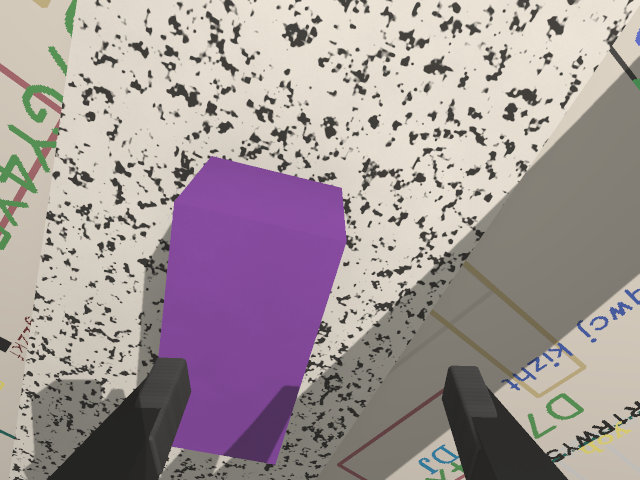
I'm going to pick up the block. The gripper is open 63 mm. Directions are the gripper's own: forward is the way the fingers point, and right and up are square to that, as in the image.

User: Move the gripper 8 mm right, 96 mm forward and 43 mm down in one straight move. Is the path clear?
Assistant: No

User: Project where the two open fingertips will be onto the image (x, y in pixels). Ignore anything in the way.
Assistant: [271, 295] and [399, 298]

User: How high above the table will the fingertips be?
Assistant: 26 mm

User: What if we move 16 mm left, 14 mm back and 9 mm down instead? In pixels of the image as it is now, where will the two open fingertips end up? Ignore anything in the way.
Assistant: [105, 449] and [382, 456]

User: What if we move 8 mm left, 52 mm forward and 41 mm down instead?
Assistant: [217, 355] and [375, 359]

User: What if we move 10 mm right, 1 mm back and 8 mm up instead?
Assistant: [226, 354] and [492, 361]

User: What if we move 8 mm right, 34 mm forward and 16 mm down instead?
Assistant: [247, 334] and [435, 339]

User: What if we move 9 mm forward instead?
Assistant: [198, 351] and [436, 358]

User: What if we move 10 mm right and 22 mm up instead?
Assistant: [223, 302] and [506, 310]

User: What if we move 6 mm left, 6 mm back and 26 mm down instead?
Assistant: [171, 466] and [410, 472]
